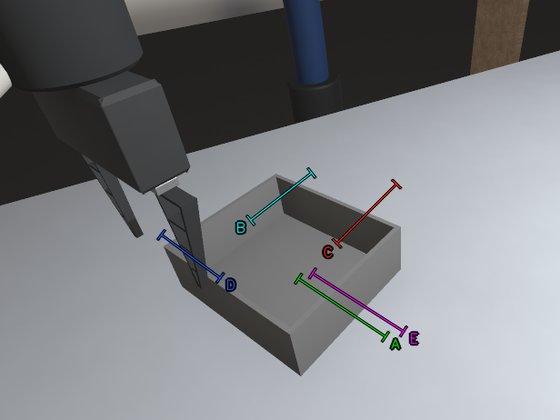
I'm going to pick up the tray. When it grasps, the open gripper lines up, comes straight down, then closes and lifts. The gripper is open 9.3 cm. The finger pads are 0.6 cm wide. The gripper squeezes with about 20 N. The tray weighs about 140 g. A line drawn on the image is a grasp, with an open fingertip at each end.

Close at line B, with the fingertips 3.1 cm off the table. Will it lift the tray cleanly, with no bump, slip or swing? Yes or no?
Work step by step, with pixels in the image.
Open fingertips: (250, 220) and (311, 172)
Way in: clear.
The fingers overlap it by 1.9 cm from their tips.
Width at the pads: 0.3 cm
Once gripped, the pads press on it head-on.
Weight: about 140 g
Center of mass: (287, 264), 9.0 cm horizontally from the middle of where it's gripped
The pads can hold that.
Answer: Yes
